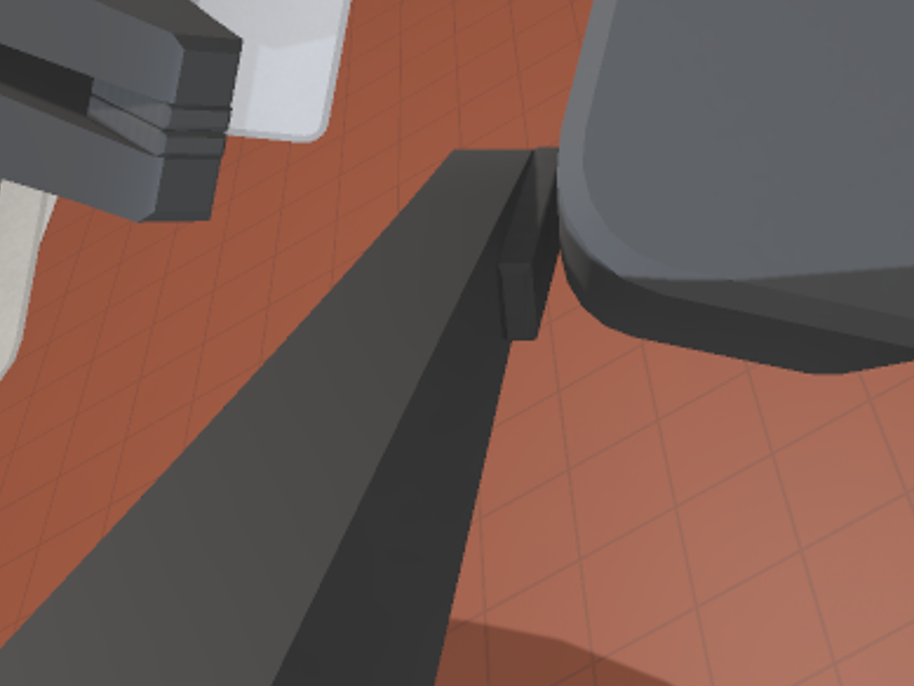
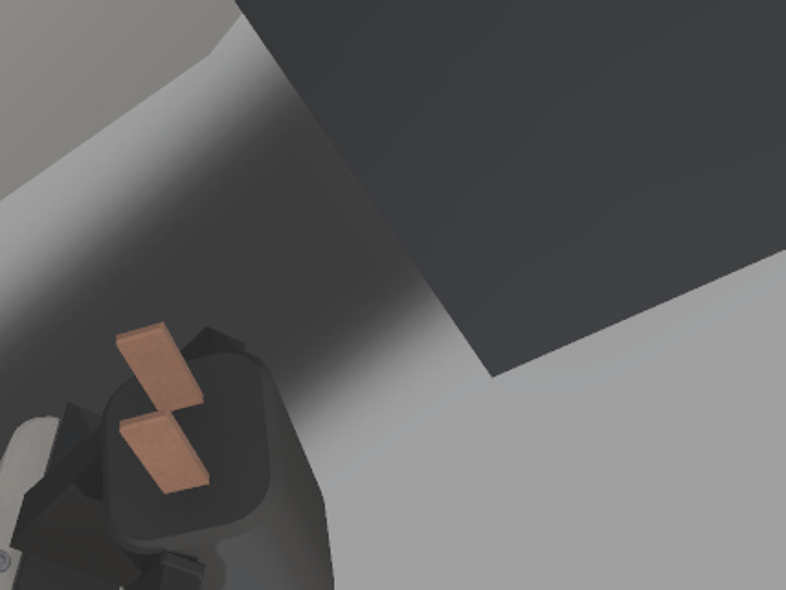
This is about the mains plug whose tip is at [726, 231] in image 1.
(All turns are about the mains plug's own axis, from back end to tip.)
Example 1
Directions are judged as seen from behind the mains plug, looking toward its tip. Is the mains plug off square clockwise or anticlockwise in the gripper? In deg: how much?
11° clockwise
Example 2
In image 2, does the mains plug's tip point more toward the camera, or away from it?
Toward
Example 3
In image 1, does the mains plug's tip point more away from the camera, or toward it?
Away
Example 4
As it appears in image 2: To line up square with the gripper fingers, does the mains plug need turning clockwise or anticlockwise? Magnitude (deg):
11° clockwise
